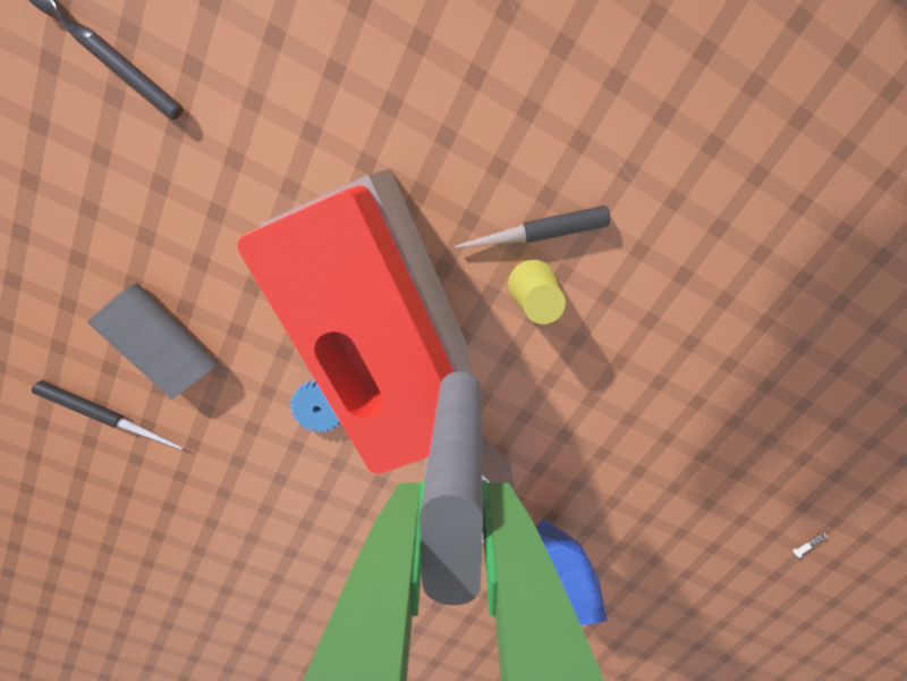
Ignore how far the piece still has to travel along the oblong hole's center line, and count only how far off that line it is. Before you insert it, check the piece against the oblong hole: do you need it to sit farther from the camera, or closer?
Closer

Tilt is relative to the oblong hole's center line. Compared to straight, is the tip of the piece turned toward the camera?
Yes

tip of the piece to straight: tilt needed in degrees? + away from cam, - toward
+2°

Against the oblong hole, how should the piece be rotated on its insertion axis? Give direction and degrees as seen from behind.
Anticlockwise 23°

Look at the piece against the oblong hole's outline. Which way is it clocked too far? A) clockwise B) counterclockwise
A

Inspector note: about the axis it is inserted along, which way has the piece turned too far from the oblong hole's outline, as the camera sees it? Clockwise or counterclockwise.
clockwise

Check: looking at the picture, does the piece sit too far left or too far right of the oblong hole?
Too far right

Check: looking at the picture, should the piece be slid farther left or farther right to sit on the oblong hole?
Farther left

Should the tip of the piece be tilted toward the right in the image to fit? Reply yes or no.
no
